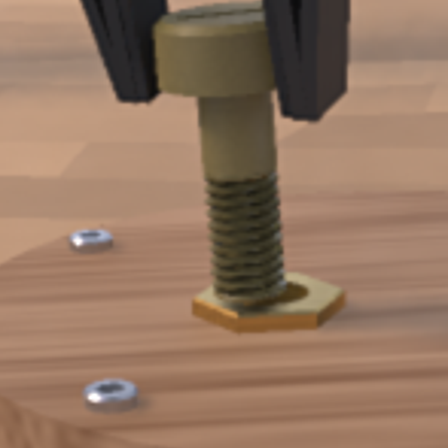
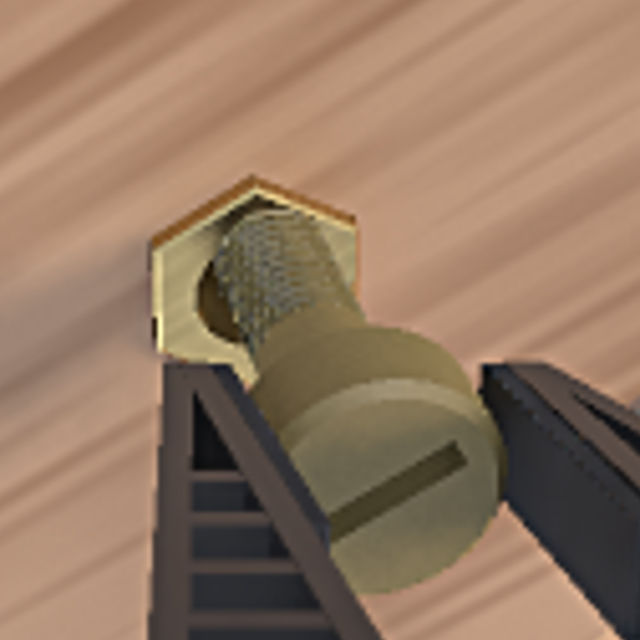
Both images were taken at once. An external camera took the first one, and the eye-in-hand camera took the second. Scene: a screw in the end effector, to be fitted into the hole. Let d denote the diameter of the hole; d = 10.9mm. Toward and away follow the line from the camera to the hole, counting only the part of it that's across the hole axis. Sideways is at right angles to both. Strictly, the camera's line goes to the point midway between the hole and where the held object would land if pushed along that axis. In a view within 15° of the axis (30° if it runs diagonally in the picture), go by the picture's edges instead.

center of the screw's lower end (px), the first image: (249, 291)
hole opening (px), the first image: (268, 292)
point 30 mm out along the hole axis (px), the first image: (263, 71)
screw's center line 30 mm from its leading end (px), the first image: (232, 68)
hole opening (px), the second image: (257, 292)
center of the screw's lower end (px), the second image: (269, 257)
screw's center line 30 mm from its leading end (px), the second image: (358, 446)
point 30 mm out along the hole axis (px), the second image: (325, 490)
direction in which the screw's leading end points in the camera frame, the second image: [-0.05, -0.53, 0.85]
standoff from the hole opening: 1.3 mm
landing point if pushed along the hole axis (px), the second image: (267, 249)
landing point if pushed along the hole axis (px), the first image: (249, 301)
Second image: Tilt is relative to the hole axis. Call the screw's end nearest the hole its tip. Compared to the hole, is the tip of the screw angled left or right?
Left.
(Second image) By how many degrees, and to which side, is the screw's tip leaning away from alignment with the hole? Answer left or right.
2.7 degrees, left
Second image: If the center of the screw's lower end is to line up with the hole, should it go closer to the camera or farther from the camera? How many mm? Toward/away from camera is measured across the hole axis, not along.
farther, 3.8 mm
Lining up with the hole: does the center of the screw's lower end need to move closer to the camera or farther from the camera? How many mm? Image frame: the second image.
farther, 3.8 mm
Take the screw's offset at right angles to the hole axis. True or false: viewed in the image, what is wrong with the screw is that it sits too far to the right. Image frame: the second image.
True
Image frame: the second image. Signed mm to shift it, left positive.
2.0 mm
